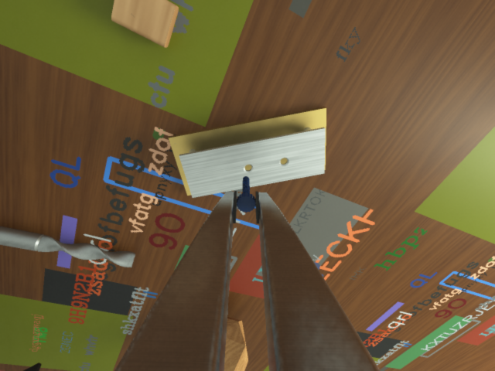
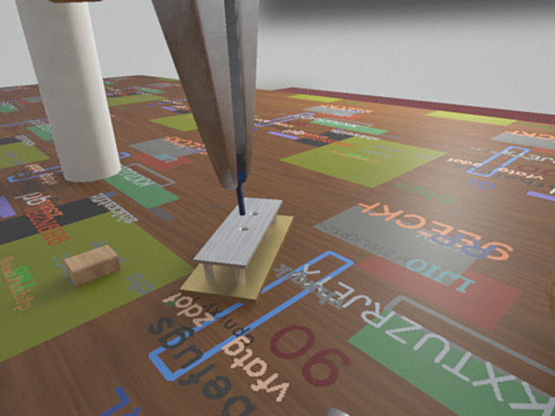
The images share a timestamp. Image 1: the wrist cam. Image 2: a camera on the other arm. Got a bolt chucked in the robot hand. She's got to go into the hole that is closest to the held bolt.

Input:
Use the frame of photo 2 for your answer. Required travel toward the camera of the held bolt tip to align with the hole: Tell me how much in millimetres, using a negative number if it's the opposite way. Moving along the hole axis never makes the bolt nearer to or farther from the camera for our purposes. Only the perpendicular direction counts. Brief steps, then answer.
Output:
Photo 2: tip at (242, 214), hole at (244, 228)
Photo 1: tip at (246, 179), hole at (248, 168)
Let g be the gap along the axis, d the offset away from photo 2's camera, and s the offset to the right in photo 2
s ≈ -0.4 mm
In photo 2 it looks 8.9 mm out along the axis: 0.88 g + 0.47 d = 8.9
In photo 1 it looks -3.0 mm across the axis (right is positive): 0.96 d + 0.26 s = -3.0
Solving: g = 11.7 mm, d = -3.0 mm
Answer: -3.0
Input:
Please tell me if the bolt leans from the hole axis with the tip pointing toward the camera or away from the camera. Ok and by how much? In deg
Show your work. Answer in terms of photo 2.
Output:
If it were straight, the bolt would be seen about 64° from end-on
It's seen about 59° from end-on
Its back end leans 64 - 59 = 5° toward the camera, so its tip points away from the camera
Answer: Away, 5°
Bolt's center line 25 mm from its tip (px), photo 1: (246, 202)
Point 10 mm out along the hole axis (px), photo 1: (250, 175)
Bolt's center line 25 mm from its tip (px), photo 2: (237, 177)
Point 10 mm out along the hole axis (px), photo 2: (243, 214)
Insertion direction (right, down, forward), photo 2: [0.03, 0.91, 0.42]
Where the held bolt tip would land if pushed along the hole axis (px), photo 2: (243, 231)
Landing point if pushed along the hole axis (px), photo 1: (244, 170)
